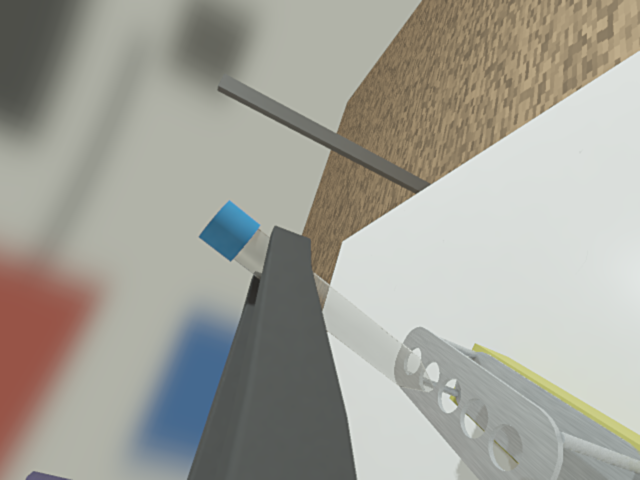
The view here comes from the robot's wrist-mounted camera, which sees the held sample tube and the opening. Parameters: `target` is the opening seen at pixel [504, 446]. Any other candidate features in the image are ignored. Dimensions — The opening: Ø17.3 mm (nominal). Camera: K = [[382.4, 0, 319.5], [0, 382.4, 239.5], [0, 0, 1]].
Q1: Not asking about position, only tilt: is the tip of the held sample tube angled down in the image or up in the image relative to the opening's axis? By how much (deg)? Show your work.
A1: Tip at (430, 388)
50 mm back along its center line: (341, 318)
If it were straight, that would be at (325, 349)
The difference has a component of 34.8 px up in the image
At about 2.62 px/mm, that's 34.8 / 2.62 = 13.3 mm
Its back end leans asin(13.3 / 50) = 15° that way, so its tip points down in the image
Answer: 15 deg down
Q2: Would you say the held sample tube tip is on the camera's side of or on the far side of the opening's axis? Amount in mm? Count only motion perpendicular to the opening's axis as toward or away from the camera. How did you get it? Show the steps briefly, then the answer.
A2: Tip at (430, 388), opening at (504, 446)
Gap along the axis ≈ 33.5 mm
Pushed straight in, it lands at (491, 411)
Its miss has a component of 19.0 px away from the camera
Scale that way ≈ 1.93 px/mm
Offset = 19.0 / 1.93 = 9.8 mm
Answer: 9.8 mm to the far side
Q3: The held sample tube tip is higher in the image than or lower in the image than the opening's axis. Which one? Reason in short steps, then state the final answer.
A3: Tip at (430, 388), opening at (504, 446)
Gap along the axis ≈ 33.5 mm
Pushed straight in, it lands at (491, 411)
Its miss has a component of 29.9 px up in the image
Scale that way ≈ 2.5 px/mm
Offset = 29.9 / 2.5 = 12.0 mm
Answer: higher
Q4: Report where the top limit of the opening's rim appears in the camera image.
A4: (508, 424)
